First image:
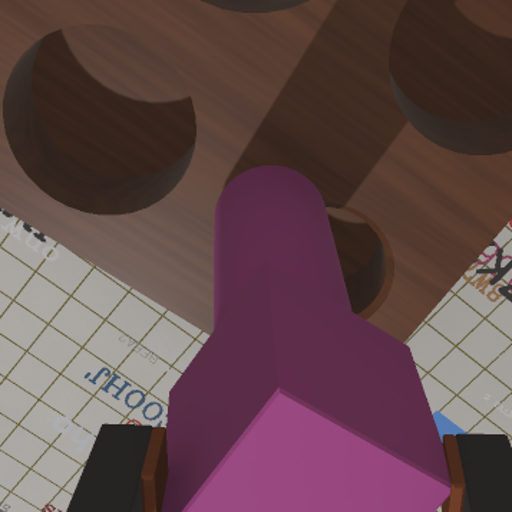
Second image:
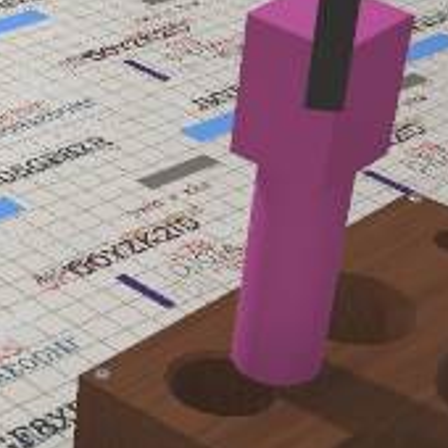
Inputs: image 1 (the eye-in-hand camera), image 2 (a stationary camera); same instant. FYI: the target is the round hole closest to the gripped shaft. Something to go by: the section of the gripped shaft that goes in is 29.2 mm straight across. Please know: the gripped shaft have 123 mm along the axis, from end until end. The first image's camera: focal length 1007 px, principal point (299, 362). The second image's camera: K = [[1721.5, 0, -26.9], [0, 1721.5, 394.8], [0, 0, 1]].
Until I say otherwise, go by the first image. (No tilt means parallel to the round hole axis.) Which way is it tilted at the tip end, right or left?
left

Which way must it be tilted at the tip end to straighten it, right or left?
right

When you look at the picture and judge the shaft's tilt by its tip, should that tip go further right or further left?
The tip should go further right.

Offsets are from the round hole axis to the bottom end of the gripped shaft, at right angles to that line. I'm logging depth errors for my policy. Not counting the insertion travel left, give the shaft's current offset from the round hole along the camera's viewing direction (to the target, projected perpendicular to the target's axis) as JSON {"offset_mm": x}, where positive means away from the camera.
{"offset_mm": -15.0}

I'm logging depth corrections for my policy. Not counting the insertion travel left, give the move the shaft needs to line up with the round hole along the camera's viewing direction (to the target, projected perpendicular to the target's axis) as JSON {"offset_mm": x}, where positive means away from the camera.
{"offset_mm": 15.0}

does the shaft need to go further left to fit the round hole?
no

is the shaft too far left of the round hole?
yes
